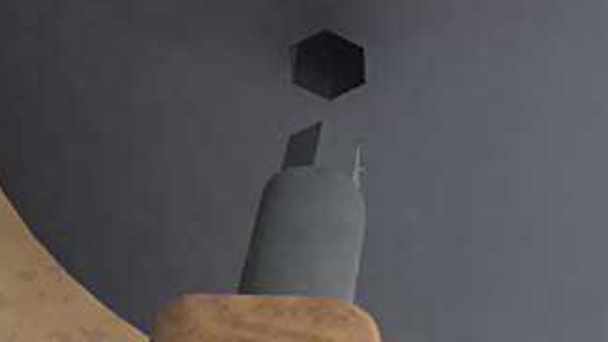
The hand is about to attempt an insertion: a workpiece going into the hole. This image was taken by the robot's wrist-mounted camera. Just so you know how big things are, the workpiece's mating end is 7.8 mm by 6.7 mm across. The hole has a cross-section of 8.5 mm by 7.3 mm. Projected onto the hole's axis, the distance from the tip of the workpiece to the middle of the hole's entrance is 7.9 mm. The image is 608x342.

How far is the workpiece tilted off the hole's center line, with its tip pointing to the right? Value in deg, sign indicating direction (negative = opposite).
3
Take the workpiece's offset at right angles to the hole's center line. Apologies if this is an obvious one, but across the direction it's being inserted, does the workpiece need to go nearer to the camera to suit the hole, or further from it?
nearer
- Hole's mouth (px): (327, 65)
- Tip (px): (326, 150)
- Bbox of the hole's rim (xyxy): [289, 31, 365, 98]
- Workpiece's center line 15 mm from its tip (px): (305, 255)
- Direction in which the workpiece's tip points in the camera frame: [0.05, -0.63, 0.78]
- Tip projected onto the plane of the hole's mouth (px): (331, 103)
